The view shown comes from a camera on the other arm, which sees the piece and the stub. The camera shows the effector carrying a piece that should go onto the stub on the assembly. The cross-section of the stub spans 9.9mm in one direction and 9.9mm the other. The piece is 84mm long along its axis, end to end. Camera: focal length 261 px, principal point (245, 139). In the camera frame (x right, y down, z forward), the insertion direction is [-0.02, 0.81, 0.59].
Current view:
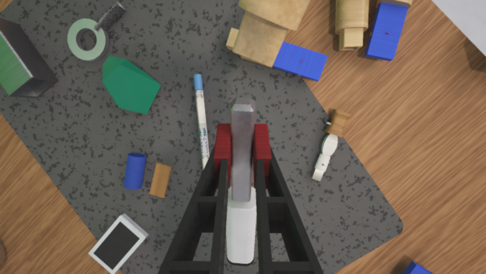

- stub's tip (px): (243, 100)
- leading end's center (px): (252, 54)
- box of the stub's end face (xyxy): [234, 96, 251, 105]
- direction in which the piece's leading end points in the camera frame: [-0.35, 0.79, 0.50]
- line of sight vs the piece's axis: 76.9°
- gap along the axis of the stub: 18 mm
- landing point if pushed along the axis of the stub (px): (251, 98)
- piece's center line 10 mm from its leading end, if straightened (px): (253, 26)

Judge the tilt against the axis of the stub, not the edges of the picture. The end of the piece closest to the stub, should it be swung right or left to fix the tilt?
It should be swung right.

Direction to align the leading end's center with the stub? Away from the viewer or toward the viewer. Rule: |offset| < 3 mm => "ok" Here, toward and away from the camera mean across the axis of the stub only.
ok
